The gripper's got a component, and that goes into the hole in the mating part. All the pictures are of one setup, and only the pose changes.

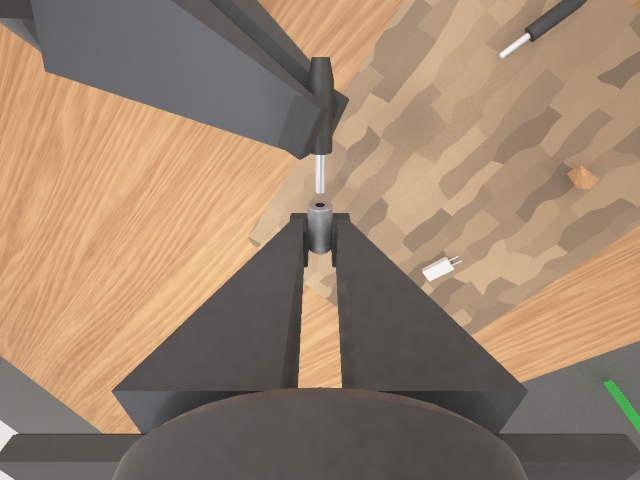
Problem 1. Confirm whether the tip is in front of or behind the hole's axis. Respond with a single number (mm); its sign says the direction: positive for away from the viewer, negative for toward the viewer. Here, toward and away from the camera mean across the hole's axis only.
0
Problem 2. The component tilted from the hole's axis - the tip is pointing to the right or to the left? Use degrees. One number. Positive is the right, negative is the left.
0
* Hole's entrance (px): (320, 205)

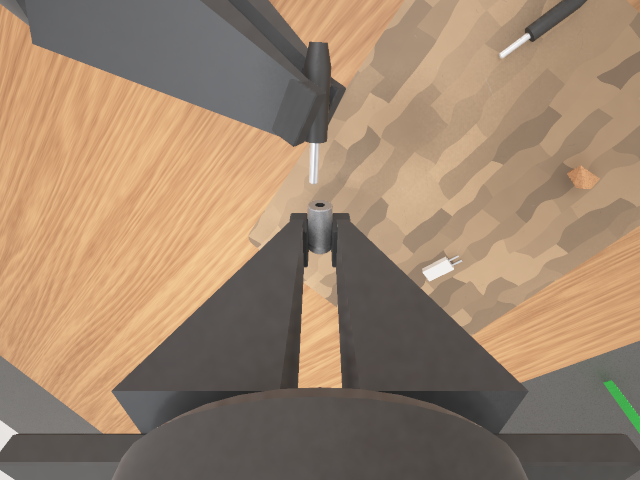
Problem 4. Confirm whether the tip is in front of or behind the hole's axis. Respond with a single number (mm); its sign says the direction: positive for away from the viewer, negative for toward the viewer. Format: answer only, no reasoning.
0
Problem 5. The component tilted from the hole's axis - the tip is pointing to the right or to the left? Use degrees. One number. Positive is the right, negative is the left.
-2
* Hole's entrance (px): (320, 205)

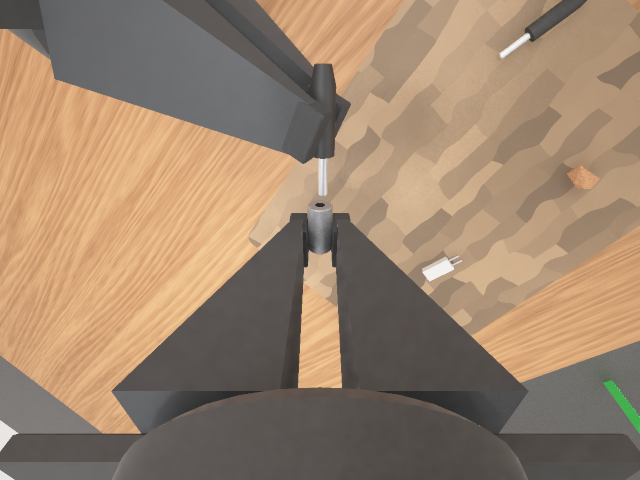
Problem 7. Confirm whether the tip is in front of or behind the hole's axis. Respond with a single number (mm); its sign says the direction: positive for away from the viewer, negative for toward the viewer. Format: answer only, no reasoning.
2
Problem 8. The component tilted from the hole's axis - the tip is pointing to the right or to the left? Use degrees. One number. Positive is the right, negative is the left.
0
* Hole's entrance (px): (320, 205)

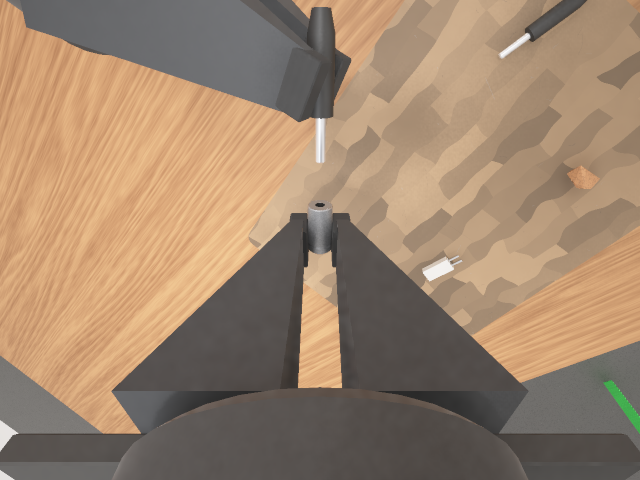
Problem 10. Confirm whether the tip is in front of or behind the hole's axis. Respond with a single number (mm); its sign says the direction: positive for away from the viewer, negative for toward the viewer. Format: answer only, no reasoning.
0
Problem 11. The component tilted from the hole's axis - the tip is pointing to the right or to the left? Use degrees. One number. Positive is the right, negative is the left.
0
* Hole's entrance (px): (320, 205)

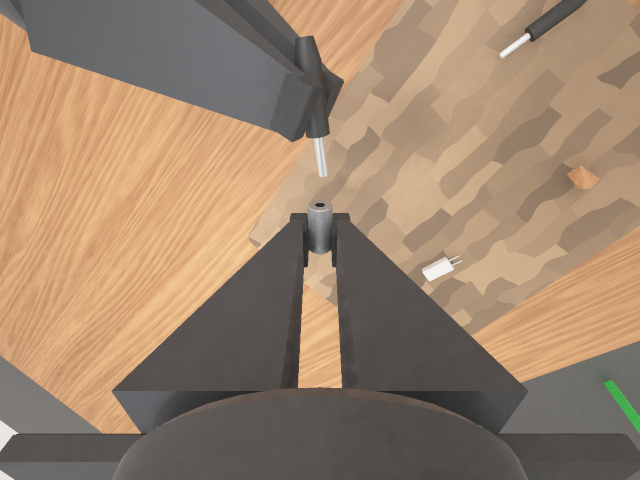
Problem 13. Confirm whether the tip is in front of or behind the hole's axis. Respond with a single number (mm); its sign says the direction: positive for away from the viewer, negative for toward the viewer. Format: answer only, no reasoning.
3
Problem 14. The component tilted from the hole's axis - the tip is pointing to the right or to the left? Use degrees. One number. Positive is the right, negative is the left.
8
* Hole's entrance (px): (320, 205)

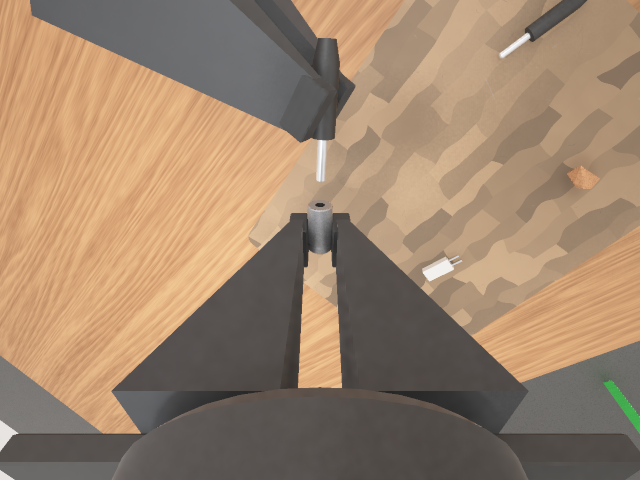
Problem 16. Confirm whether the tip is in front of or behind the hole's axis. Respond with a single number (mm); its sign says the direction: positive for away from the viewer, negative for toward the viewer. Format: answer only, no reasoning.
0
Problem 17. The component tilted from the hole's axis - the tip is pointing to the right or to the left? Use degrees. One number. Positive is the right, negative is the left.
-2
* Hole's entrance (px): (320, 205)

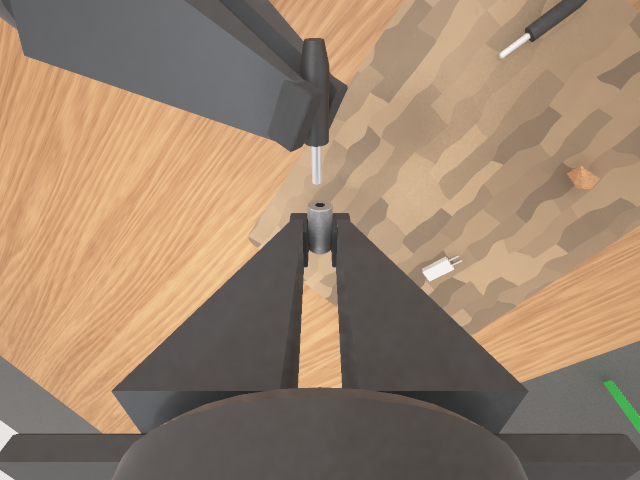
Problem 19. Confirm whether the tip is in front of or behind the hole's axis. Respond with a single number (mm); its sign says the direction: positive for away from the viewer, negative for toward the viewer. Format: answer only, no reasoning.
-2
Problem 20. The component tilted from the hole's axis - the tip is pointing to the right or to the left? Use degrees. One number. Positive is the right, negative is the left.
1
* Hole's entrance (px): (320, 205)

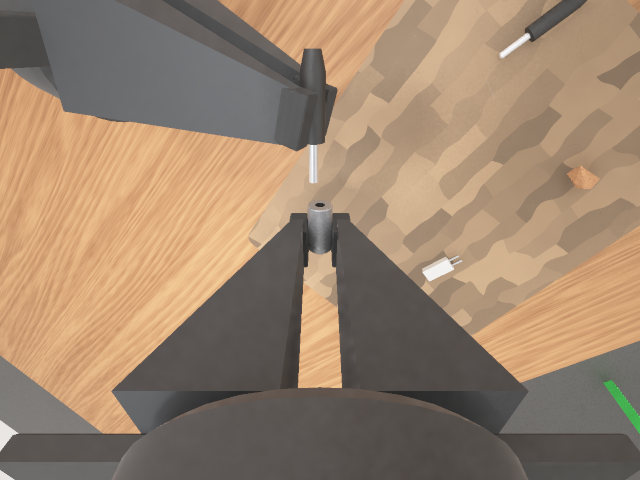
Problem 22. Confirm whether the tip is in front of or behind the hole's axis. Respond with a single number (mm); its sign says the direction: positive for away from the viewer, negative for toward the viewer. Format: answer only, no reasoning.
5
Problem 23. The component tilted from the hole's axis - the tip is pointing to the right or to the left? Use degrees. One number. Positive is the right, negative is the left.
0
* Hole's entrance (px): (320, 205)
